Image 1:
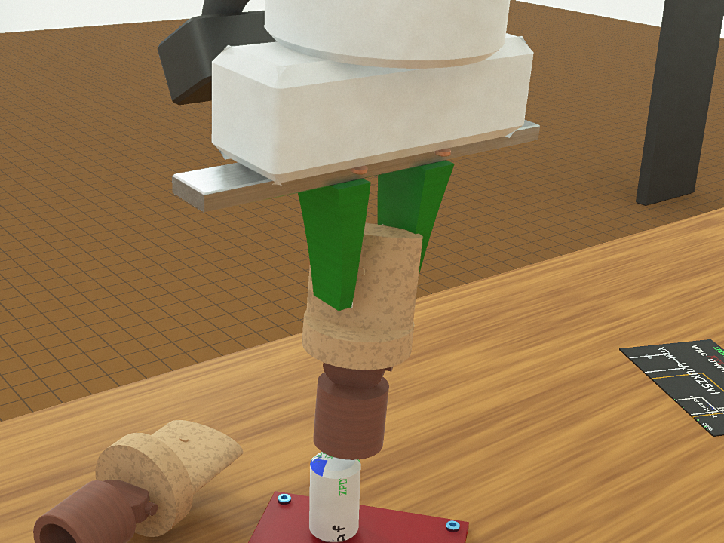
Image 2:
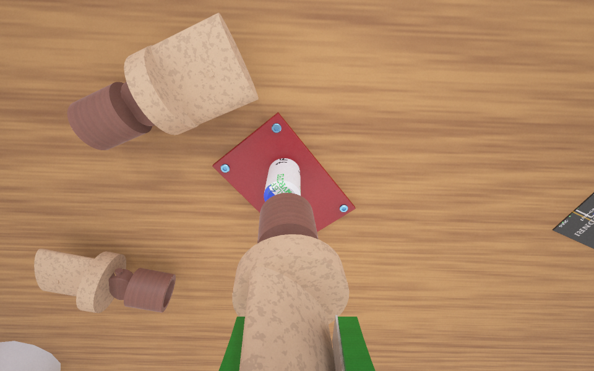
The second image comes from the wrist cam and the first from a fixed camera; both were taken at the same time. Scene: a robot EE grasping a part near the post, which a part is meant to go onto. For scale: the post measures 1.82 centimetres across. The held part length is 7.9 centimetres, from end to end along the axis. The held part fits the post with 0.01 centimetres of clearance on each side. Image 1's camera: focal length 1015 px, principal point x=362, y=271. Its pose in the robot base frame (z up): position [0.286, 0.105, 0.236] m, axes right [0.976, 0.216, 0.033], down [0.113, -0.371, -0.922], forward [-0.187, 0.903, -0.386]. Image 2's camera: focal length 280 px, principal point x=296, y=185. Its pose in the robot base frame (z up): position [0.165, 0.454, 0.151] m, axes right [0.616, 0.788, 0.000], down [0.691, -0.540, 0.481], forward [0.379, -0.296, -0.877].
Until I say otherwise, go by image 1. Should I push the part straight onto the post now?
Not yet. Swing the part's back end 3 degrees left and 2 degrees closer to the camera, pivoting on its leading end. Move the part 4.3 mm left and 1.4 mm farther from the camera. Then push it straight on.
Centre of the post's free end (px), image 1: x=335, y=459
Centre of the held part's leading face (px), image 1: x=348, y=441
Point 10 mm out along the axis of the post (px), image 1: x=336, y=435
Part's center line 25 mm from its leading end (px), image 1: x=353, y=378
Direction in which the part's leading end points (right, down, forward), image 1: [-0.08, 0.93, 0.35]
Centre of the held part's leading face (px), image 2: x=286, y=215
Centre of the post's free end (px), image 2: x=282, y=198
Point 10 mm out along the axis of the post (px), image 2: x=281, y=210
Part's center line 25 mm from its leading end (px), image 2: x=288, y=252
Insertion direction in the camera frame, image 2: [0.00, -0.48, 0.88]
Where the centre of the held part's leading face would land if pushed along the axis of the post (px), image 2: x=287, y=205
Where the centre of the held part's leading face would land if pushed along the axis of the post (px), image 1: x=347, y=462
